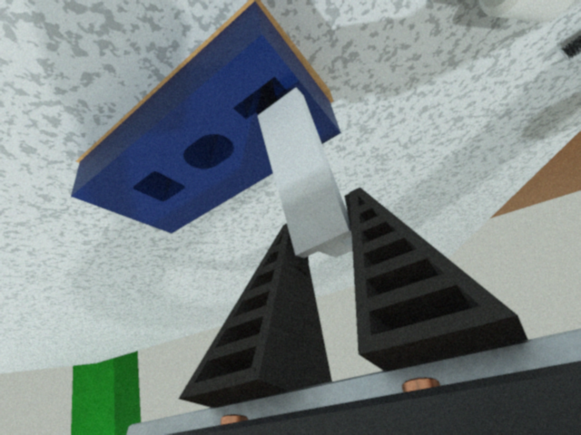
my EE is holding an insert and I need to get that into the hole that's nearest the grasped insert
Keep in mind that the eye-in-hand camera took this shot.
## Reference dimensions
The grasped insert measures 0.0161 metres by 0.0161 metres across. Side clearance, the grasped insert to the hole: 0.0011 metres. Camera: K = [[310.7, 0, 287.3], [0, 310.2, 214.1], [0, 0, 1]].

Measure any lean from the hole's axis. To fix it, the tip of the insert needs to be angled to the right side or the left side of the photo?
It needs to be angled to the right side.
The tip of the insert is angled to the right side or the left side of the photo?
It is angled to the left side.
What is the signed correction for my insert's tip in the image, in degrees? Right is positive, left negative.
4°
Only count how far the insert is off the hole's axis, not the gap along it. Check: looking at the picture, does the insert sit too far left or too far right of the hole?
Too far right
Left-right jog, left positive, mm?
6.4 mm
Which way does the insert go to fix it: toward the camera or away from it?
Toward the camera, 1.0 mm.
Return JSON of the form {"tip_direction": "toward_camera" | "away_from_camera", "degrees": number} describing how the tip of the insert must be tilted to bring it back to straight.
{"tip_direction": "away_from_camera", "degrees": 5}
